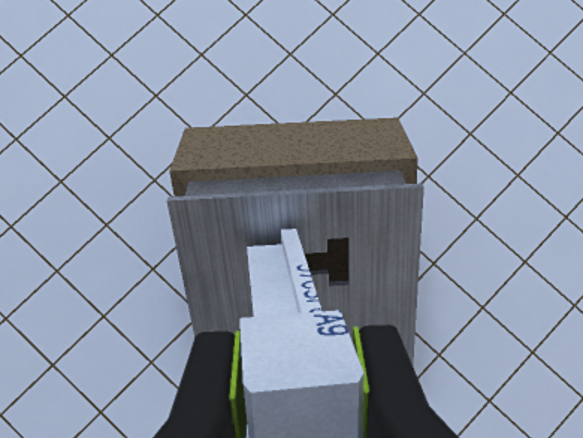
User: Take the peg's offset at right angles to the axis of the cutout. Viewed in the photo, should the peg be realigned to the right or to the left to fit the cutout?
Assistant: Right
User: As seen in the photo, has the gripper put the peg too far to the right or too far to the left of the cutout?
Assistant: It has put it too far to the left.
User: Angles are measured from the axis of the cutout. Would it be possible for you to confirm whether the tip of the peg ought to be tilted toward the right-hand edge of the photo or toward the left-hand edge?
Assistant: It ought to be tilted toward the right-hand edge.
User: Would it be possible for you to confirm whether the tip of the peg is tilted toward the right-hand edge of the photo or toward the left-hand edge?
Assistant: It is tilted toward the left-hand edge.
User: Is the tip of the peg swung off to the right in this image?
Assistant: No.
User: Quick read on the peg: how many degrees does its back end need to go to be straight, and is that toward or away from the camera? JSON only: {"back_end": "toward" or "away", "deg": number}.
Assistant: {"back_end": "away", "deg": 7.8}
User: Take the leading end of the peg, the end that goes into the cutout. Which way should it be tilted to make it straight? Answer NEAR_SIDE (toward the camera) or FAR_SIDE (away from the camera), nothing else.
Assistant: NEAR_SIDE
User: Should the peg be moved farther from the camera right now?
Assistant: Yes
